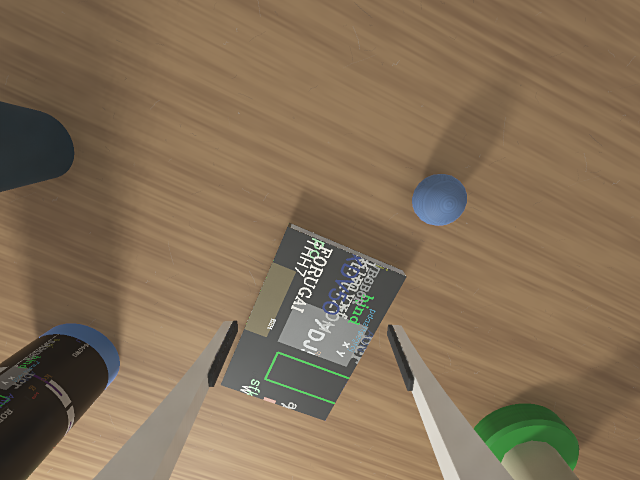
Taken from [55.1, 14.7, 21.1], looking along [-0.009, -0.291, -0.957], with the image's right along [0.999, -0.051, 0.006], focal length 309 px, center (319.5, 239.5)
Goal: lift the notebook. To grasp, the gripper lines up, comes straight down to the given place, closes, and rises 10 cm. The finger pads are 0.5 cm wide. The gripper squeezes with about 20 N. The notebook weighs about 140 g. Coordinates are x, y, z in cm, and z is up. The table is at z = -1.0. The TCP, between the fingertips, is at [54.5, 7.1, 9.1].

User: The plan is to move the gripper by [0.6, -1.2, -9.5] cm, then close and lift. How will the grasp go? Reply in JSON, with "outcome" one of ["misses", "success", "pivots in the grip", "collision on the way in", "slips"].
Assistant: {"outcome": "collision on the way in"}

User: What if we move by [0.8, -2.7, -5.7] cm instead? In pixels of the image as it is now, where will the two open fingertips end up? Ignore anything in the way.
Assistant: [277, 312] and [379, 315]

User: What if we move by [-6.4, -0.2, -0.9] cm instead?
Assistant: [107, 325] and [247, 329]

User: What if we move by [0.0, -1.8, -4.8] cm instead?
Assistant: [261, 307] and [369, 310]

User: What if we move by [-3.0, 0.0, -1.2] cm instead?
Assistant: [181, 314] and [319, 317]
